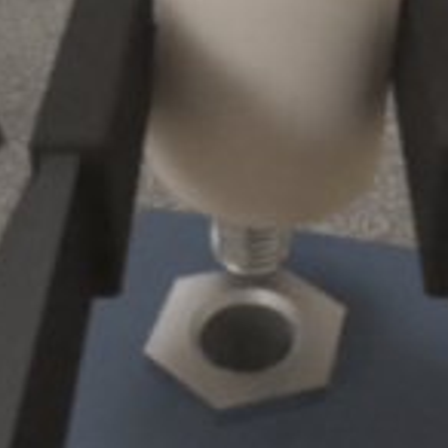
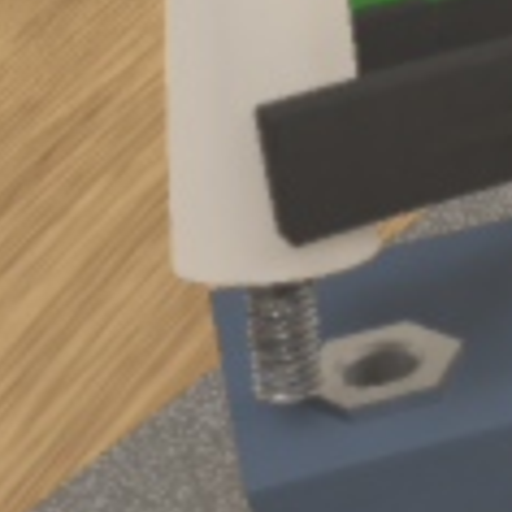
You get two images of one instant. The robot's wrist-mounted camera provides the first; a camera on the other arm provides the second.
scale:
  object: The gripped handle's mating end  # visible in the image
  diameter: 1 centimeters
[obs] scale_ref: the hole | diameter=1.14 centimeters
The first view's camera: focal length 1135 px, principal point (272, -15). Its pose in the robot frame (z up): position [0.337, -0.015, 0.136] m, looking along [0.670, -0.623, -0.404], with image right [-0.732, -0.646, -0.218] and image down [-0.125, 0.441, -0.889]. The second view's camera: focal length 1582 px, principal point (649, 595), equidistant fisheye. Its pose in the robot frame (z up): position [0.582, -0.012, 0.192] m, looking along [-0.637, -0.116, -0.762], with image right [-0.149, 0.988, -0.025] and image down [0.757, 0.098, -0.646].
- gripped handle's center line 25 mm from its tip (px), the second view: (272, 216)
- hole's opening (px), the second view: (378, 362)
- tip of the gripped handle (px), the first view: (249, 246)
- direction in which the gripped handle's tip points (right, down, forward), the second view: [0.01, 0.88, 0.47]
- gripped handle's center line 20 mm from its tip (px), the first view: (263, 134)
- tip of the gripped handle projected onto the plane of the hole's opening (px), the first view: (249, 252)
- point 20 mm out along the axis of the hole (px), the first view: (245, 194)
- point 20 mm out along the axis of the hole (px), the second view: (352, 235)
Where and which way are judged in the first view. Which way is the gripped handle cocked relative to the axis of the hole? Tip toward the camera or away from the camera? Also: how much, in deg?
away, 9 degrees
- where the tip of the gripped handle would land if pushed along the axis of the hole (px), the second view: (291, 396)
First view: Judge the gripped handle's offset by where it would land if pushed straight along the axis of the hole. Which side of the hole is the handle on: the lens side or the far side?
the far side
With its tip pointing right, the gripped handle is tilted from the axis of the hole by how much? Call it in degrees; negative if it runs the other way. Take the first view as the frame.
-5
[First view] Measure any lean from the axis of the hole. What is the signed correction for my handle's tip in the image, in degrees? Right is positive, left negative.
5°
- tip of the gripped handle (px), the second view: (289, 390)
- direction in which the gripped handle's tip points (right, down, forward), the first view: [-0.09, 0.80, 0.59]
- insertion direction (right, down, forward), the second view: [0.10, 0.79, 0.60]
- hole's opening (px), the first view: (247, 329)
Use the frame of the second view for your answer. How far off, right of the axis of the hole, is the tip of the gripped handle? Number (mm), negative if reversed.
-13
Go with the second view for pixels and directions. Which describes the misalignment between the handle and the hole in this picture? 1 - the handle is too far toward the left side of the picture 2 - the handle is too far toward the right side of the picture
1
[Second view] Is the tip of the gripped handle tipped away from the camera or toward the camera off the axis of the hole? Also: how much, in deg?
toward, 8 degrees
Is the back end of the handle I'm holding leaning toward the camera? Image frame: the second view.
No.
